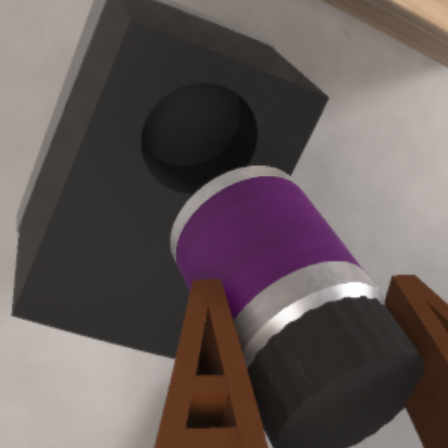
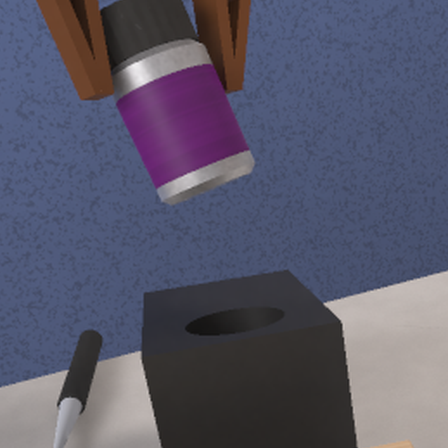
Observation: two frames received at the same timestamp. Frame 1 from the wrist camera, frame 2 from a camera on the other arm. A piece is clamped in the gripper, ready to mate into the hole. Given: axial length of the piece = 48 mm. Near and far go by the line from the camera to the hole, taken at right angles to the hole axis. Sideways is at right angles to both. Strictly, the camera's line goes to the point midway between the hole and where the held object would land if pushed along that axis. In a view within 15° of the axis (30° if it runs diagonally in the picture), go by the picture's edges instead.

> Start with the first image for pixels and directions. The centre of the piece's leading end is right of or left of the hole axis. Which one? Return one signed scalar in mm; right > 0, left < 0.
-1

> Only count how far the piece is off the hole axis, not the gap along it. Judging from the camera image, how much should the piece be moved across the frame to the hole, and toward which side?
1 mm toward the right

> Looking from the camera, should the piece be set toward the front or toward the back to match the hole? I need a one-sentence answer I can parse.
It should be set toward the front.

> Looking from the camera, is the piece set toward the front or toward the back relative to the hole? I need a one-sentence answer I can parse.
It is set toward the back.

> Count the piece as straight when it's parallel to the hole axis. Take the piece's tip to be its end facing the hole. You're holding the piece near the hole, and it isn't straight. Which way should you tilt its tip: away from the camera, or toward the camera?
away

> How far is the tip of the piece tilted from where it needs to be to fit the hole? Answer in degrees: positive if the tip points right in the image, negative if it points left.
-5°

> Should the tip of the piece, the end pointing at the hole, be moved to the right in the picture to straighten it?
Yes

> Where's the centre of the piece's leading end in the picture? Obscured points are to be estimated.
[233, 218]

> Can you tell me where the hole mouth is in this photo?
[200, 140]

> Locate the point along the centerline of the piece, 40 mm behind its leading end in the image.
[330, 374]

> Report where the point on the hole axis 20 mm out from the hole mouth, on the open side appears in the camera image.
[217, 175]

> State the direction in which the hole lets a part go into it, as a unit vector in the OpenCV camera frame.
[-0.03, -0.37, 0.93]

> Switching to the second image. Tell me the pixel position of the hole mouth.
[235, 320]

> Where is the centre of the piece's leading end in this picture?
[212, 188]

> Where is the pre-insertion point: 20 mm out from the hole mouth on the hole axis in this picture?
[223, 252]

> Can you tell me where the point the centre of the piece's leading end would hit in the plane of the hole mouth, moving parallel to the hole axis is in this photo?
[235, 319]

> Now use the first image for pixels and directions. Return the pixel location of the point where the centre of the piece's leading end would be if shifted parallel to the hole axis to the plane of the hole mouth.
[197, 145]

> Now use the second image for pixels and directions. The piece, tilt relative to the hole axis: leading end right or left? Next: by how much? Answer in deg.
right, 15°
